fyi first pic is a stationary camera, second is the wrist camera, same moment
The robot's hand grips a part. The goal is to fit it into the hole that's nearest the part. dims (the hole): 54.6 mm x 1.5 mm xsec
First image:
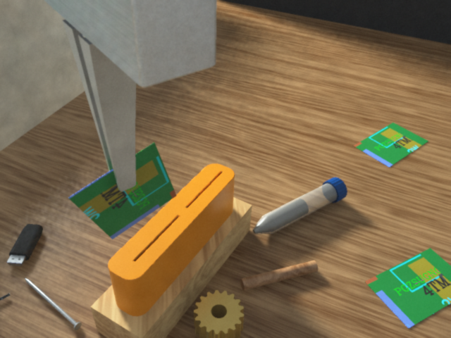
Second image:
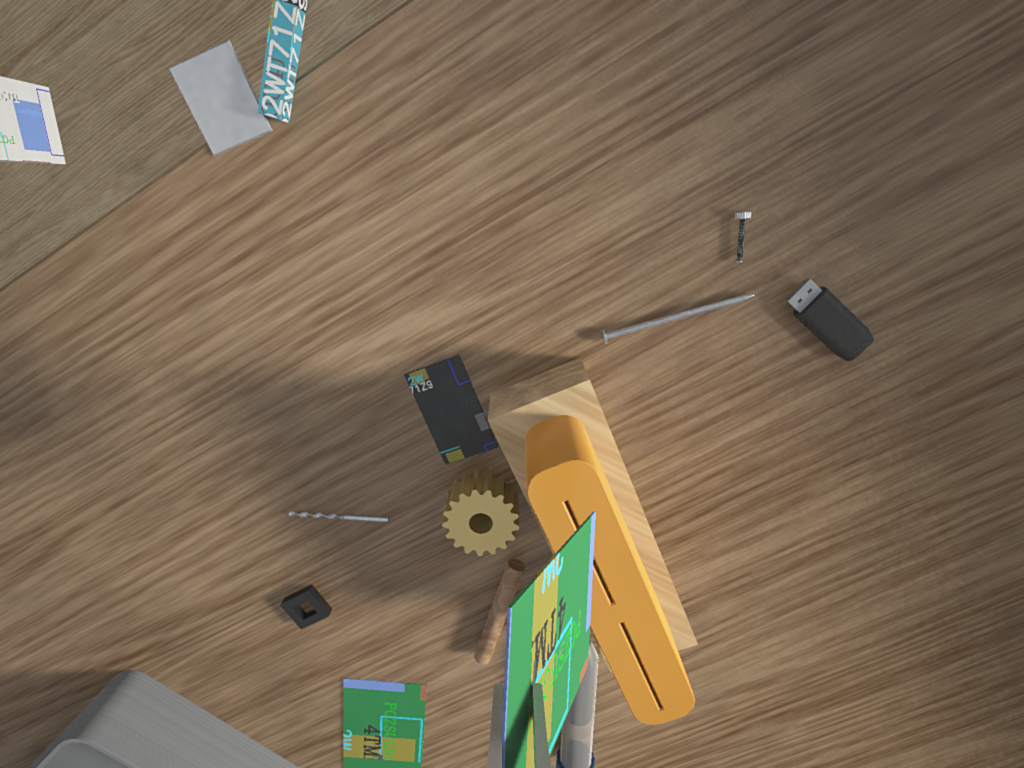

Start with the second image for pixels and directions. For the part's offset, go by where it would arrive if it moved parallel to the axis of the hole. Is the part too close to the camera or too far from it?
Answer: Too close
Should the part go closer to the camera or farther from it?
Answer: Farther
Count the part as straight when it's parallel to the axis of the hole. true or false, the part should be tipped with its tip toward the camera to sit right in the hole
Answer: true
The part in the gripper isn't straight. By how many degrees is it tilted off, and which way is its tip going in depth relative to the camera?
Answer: 23°, tip away from the camera
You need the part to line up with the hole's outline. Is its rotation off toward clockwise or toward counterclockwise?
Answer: It's off toward clockwise.
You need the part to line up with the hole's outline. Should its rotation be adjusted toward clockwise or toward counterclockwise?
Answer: It should be adjusted toward counterclockwise.
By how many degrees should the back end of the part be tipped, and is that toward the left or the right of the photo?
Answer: 15°, toward the right.
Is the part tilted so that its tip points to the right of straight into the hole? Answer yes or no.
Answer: yes
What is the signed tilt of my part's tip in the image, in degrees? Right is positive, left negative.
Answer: 15°
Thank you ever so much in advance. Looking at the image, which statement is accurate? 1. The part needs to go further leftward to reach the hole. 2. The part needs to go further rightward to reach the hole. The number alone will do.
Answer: 2
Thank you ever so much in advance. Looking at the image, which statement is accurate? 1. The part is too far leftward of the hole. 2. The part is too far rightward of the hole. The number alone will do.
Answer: 1
